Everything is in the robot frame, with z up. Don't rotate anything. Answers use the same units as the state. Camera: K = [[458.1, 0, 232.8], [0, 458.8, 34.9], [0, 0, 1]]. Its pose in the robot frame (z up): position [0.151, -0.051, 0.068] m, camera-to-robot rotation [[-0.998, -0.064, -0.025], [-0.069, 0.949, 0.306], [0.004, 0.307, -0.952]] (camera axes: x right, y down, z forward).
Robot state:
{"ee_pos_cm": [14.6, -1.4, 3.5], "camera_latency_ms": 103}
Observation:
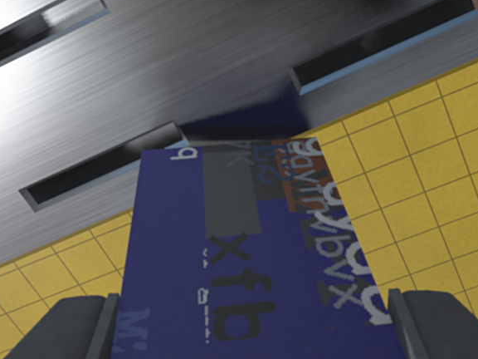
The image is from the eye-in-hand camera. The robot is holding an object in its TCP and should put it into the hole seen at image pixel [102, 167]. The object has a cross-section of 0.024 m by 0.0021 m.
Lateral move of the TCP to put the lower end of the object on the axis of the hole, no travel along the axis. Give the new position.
[16.4, -0.8, 3.5]
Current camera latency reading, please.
103 ms
